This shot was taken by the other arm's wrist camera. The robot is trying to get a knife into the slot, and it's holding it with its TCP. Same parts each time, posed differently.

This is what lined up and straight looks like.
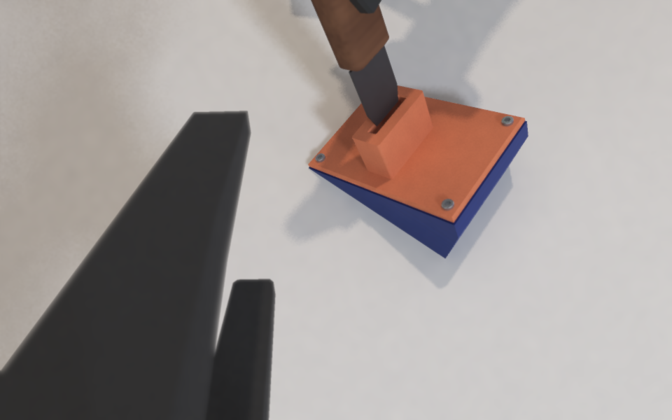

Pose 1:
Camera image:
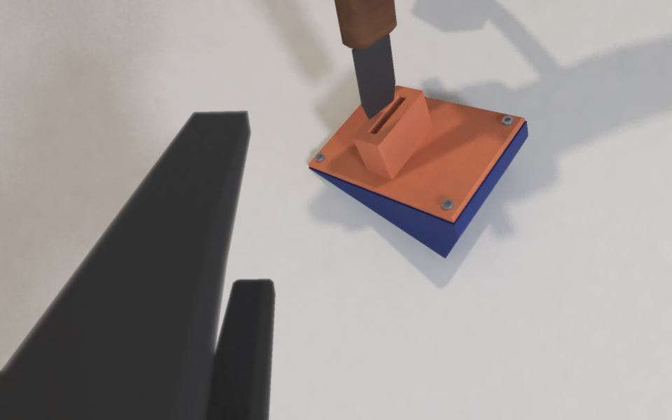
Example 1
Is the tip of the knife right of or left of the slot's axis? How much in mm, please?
Left, 1.9 mm
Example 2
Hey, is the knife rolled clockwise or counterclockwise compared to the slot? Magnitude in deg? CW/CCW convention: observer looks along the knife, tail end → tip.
0°
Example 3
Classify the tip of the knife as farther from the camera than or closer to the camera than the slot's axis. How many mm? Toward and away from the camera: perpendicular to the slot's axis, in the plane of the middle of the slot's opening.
Closer, 5.7 mm
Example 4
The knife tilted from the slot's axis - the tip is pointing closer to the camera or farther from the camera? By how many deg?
Closer, 8°
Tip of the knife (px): (381, 109)
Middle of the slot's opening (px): (387, 114)
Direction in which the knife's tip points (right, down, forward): [0.20, 0.74, 0.64]

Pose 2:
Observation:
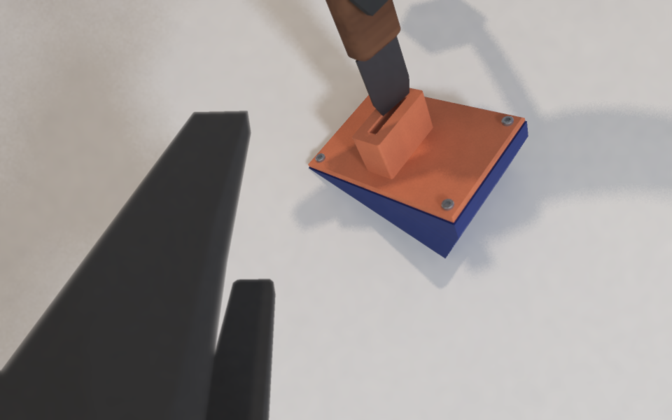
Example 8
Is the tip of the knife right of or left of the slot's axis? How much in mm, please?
Right, 5.0 mm
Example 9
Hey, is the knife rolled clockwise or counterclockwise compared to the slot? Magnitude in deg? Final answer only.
Clockwise, 11°
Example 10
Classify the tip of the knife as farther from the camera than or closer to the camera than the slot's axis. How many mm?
Farther, 4.2 mm
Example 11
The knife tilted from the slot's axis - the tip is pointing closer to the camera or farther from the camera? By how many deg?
0°
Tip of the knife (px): (395, 104)
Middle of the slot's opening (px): (387, 114)
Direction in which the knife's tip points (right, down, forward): [0.36, 0.60, 0.72]

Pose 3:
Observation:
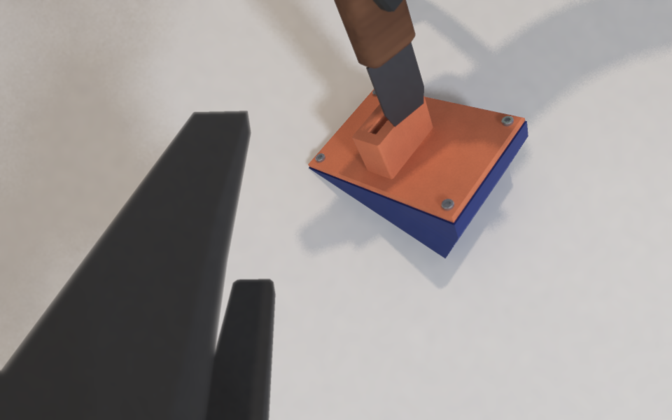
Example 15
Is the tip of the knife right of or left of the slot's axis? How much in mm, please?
Right, 8.8 mm
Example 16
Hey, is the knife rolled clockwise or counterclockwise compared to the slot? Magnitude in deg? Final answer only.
Clockwise, 13°
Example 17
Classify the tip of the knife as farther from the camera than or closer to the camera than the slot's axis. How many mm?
Closer, 9.9 mm
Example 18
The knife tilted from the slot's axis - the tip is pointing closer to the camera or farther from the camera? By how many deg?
Closer, 2°
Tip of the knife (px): (409, 114)
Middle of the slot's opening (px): (387, 114)
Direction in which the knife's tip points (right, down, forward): [0.36, 0.62, 0.69]

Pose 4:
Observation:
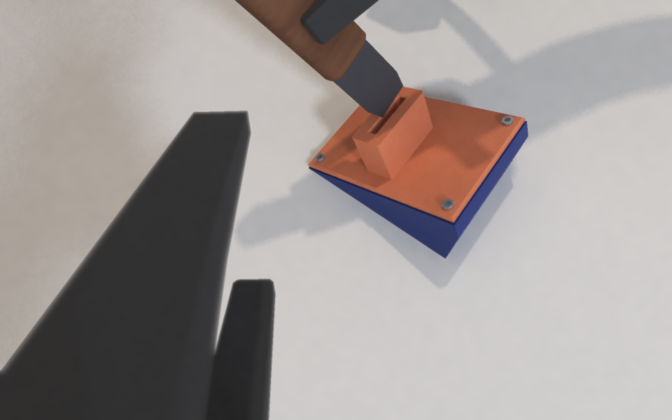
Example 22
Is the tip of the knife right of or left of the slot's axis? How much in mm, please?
Right, 4.0 mm
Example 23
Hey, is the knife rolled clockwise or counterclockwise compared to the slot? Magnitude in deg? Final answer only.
Clockwise, 10°
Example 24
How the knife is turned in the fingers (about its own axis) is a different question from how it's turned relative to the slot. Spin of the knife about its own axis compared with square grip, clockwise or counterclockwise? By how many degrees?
Counterclockwise, 14°
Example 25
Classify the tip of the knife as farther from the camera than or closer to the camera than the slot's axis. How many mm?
Farther, 3.3 mm
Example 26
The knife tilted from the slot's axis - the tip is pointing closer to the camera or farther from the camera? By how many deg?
Farther, 3°
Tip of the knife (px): (392, 101)
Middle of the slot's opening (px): (387, 114)
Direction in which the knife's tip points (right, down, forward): [0.65, 0.40, 0.64]

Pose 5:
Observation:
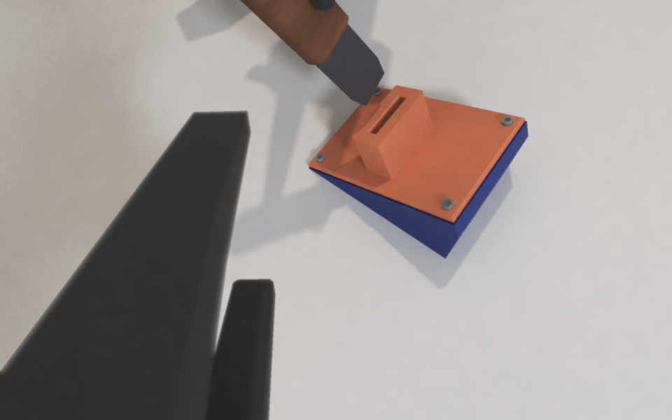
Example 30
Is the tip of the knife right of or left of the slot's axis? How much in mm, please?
Left, 1.4 mm
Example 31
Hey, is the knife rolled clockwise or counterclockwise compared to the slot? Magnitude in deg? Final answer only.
Clockwise, 2°
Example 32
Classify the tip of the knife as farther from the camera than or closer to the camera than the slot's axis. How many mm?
Farther, 4.2 mm
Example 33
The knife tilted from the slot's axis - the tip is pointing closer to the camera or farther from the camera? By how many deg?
Farther, 4°
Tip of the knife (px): (374, 89)
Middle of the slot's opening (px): (387, 114)
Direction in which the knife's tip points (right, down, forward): [0.61, 0.41, 0.68]

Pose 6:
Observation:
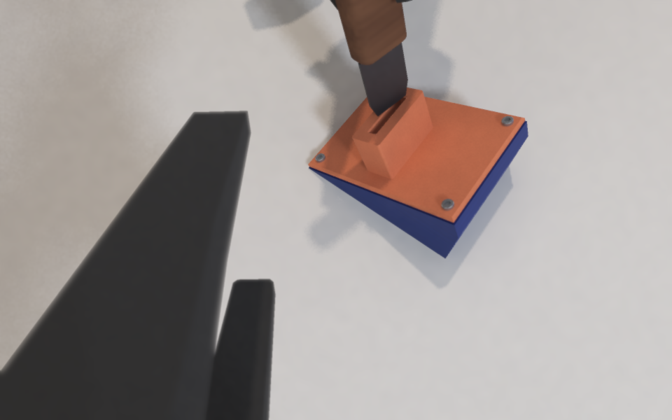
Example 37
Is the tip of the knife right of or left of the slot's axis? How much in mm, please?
Right, 3.0 mm
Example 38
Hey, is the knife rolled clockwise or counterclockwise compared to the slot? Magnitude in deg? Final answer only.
Clockwise, 14°
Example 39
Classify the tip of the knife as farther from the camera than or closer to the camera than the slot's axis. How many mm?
Farther, 4.0 mm
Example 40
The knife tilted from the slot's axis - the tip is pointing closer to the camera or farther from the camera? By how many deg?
Farther, 6°
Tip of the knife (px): (391, 105)
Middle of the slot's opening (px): (387, 114)
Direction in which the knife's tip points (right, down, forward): [0.25, 0.55, 0.80]

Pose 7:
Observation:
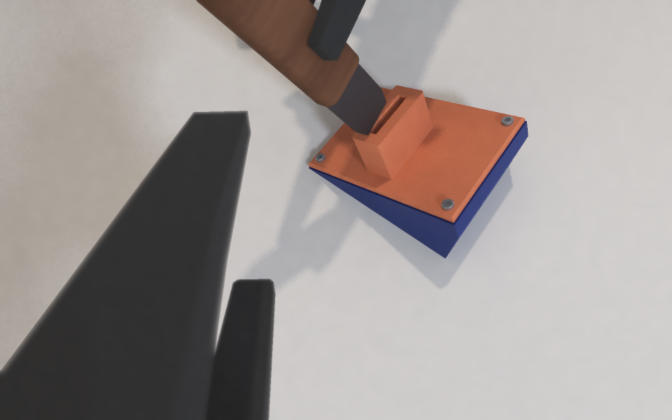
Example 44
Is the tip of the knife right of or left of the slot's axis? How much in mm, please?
Left, 5.2 mm
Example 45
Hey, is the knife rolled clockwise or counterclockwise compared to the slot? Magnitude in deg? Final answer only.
Clockwise, 3°
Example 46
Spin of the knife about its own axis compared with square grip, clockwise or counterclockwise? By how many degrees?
Clockwise, 11°
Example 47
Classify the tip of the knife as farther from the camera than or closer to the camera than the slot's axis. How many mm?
Closer, 4.8 mm
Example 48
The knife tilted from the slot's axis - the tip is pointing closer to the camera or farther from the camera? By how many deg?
Farther, 13°
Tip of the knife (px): (376, 118)
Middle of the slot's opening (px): (387, 114)
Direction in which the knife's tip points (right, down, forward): [0.53, 0.31, 0.79]
